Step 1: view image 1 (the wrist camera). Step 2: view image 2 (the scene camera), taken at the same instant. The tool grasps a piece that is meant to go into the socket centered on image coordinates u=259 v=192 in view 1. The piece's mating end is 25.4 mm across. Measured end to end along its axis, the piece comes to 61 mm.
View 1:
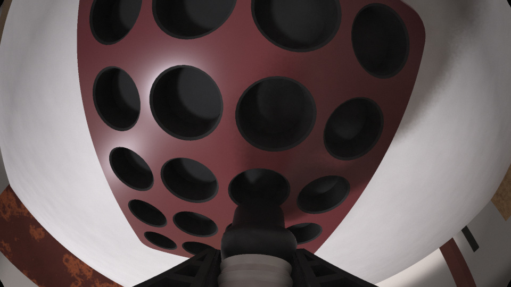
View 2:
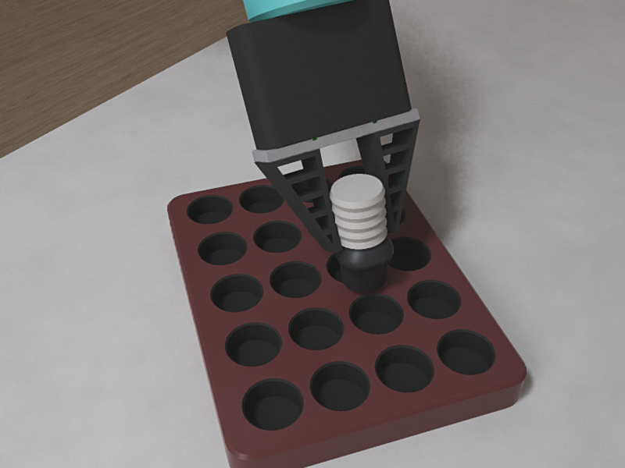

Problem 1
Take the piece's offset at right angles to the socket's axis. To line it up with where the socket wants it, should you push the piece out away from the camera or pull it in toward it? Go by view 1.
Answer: Pull in
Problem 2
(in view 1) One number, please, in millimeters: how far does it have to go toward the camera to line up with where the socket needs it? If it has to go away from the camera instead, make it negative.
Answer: +14.5 mm
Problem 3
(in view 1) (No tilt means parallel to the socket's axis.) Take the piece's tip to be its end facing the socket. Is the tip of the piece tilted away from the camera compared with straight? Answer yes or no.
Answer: yes
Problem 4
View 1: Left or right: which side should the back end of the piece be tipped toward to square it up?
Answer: Right
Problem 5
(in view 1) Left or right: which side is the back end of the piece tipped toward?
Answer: Left
